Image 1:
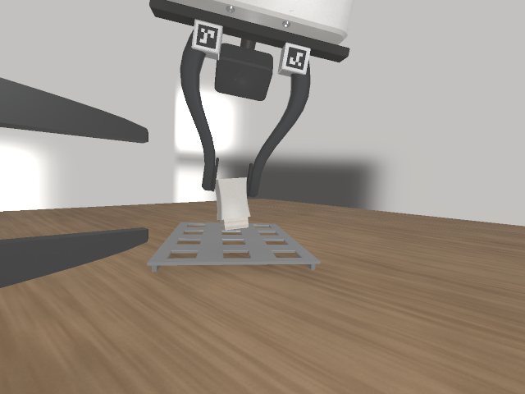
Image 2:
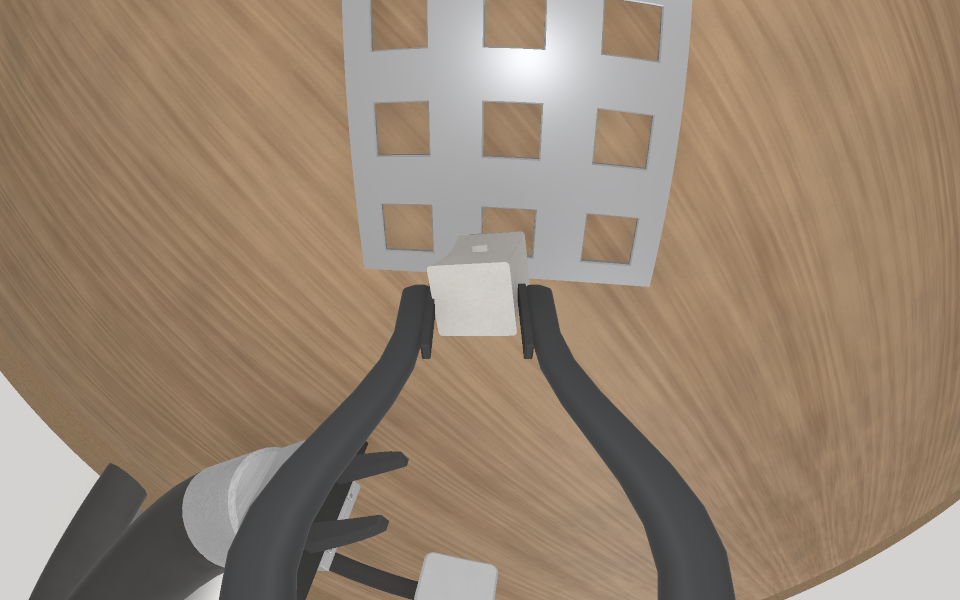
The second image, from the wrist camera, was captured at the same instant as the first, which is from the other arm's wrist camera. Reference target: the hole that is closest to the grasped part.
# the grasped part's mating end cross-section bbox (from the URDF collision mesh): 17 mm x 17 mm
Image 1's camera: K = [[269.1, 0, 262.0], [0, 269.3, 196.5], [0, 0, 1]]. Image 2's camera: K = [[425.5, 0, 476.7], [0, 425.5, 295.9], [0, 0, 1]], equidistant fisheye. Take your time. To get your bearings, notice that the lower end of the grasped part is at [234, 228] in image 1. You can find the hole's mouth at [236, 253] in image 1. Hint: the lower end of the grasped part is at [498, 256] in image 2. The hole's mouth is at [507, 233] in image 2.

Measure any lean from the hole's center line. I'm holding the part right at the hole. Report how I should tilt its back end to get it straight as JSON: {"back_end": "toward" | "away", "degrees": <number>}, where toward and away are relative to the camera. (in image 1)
{"back_end": "toward", "degrees": 7}
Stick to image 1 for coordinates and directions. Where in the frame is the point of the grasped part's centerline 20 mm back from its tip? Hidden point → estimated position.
[231, 201]
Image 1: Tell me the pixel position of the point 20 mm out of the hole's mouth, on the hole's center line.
[237, 227]
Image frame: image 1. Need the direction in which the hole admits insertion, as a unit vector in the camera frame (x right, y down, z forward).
[-0.04, 1.00, 0.07]
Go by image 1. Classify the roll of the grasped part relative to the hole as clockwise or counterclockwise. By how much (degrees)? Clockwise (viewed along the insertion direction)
10° counterclockwise
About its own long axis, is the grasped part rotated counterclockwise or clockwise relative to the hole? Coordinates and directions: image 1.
Counterclockwise
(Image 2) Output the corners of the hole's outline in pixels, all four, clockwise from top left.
[482, 207], [535, 210], [532, 258], [481, 254]
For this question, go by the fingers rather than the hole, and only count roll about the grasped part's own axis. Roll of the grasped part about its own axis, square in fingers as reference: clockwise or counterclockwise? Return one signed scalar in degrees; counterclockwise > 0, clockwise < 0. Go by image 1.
+8
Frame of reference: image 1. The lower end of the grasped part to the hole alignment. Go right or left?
Right
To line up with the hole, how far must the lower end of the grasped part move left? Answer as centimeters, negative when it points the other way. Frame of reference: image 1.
-0.22
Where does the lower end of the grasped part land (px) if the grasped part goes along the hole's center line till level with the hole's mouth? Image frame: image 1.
[233, 254]
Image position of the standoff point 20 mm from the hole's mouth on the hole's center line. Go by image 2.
[504, 258]
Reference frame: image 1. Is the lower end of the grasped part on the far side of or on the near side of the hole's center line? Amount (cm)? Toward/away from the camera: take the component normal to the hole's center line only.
0.04 cm to the near side
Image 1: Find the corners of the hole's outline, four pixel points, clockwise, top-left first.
[223, 250], [247, 250], [250, 257], [223, 257]
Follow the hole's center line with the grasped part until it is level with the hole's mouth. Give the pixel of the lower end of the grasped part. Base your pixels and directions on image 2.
[501, 233]
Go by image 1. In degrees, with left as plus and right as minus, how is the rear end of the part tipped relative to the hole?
+8°
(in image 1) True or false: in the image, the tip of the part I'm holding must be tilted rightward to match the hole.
False
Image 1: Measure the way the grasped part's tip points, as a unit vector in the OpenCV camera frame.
[0.10, 0.99, -0.05]
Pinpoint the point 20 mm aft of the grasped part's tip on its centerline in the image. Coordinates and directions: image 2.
[485, 279]
